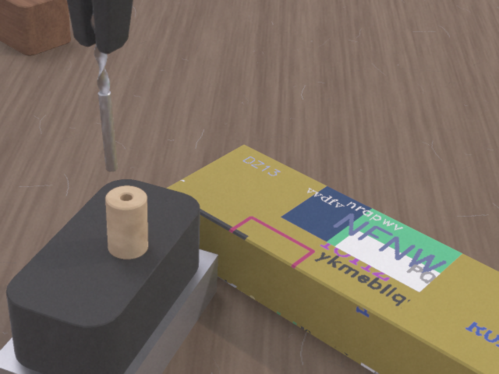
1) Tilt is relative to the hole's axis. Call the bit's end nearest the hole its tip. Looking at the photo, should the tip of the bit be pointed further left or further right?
It should be pointed further left.
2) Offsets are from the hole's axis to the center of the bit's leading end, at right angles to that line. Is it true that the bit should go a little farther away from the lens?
Yes
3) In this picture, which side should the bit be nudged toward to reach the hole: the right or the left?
It should be nudged toward the right.
